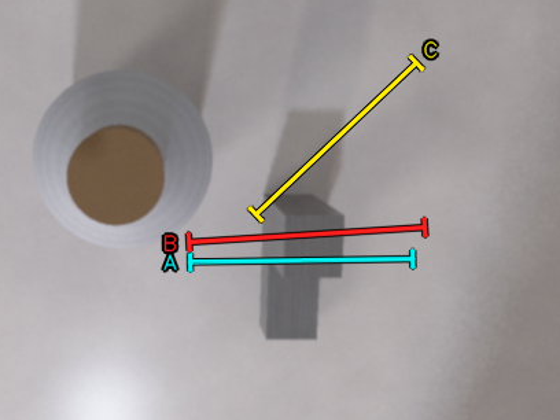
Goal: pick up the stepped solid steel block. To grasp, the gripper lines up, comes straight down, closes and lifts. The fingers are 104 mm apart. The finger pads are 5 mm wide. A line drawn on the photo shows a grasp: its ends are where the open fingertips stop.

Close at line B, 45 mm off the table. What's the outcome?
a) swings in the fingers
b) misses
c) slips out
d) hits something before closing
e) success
e
